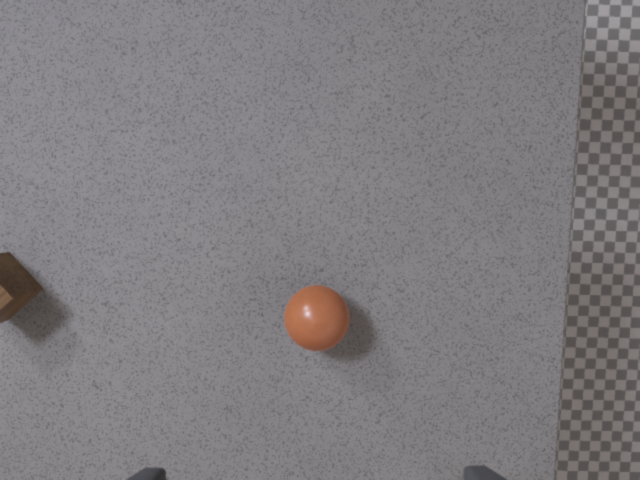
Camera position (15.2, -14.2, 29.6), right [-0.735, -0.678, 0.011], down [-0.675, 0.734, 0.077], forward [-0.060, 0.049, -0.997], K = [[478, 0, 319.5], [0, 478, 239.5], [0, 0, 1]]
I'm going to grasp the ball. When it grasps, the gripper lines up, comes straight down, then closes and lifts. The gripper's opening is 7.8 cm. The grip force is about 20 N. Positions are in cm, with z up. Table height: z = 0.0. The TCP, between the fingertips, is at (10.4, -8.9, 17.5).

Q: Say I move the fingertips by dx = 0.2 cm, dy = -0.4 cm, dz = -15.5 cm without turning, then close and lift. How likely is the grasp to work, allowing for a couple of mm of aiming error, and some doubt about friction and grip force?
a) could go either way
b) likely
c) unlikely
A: b

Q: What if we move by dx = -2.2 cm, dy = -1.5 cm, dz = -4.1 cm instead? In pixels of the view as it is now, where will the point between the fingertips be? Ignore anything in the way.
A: (391, 420)

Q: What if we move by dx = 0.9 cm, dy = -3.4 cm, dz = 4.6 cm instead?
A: (413, 453)
